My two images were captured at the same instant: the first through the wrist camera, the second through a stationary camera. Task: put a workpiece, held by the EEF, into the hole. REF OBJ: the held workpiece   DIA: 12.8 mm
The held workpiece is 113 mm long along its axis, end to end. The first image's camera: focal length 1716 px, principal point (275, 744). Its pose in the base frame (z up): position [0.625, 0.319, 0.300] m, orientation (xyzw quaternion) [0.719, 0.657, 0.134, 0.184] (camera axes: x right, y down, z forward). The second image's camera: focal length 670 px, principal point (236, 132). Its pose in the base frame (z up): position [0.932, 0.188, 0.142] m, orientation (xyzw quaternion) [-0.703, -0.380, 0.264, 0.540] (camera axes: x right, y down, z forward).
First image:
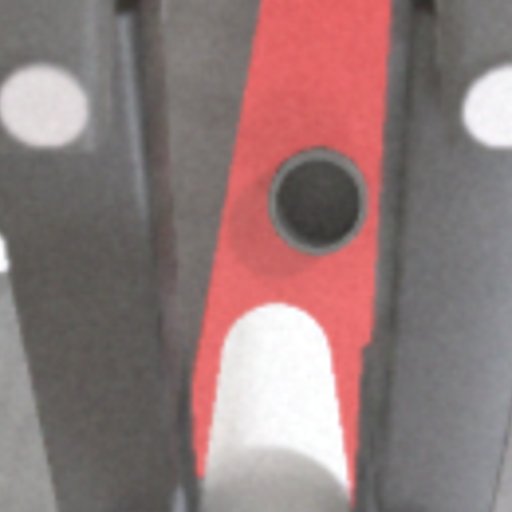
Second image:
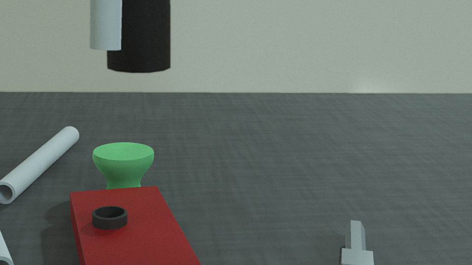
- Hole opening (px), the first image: (317, 204)
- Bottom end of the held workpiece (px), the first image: (275, 359)
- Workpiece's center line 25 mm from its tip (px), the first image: (275, 405)
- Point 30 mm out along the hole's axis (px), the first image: (312, 237)
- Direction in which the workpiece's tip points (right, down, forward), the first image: [0.00, -0.40, 0.92]
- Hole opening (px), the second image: (109, 212)
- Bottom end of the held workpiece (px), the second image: (105, 48)
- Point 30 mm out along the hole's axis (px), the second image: (108, 149)
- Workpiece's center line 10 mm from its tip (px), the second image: (105, 24)
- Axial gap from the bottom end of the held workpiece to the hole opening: 7.7 cm
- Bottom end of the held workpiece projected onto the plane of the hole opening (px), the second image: (107, 218)
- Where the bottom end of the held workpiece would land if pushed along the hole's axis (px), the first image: (298, 244)

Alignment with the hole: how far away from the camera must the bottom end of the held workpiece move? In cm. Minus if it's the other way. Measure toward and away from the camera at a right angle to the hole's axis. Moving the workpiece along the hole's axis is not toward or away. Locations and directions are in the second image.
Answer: 0.7

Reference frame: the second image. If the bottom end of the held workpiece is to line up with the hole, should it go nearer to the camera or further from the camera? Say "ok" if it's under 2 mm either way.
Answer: Further

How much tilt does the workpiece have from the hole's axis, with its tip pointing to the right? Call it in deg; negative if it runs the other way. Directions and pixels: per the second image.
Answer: -2

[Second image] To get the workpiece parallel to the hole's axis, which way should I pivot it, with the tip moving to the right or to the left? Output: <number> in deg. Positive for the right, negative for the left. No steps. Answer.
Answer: 2
